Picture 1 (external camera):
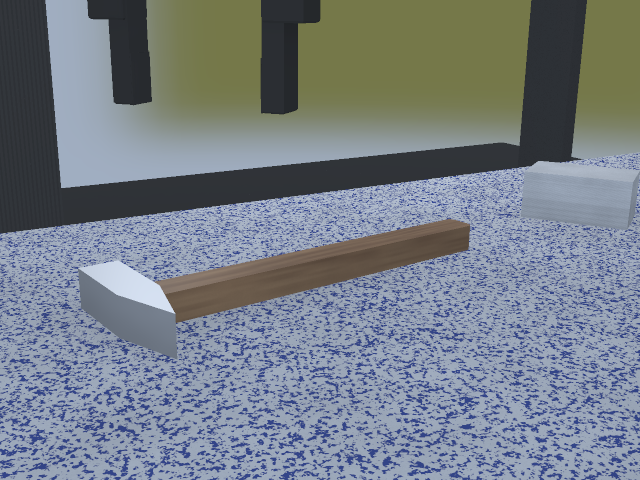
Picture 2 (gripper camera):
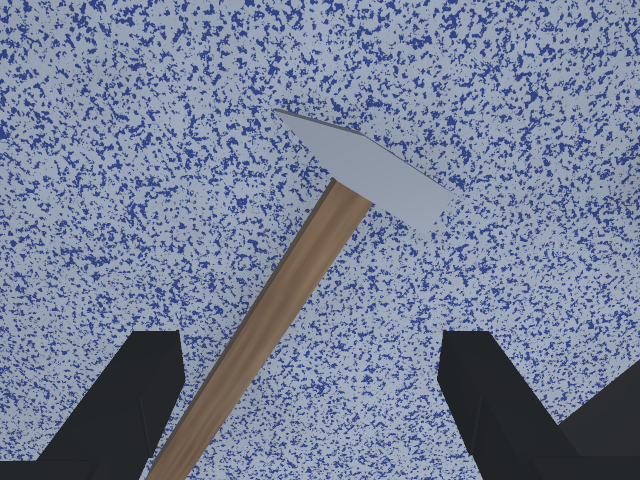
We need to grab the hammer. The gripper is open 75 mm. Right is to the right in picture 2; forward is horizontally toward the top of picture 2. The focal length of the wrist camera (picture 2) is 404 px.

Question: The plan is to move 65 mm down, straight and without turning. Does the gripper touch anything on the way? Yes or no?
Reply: No

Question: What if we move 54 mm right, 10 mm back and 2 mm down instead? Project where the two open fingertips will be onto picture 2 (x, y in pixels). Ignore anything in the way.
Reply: [366, 376] and [608, 375]

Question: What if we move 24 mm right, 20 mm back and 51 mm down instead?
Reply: [281, 320] and [456, 320]

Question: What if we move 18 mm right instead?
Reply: [246, 354] and [502, 354]

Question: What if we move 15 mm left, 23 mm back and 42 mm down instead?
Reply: [183, 339] and [367, 339]

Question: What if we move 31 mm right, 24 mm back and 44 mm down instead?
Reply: [297, 338] and [477, 338]

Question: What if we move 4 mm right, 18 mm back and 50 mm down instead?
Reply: [232, 318] and [410, 318]
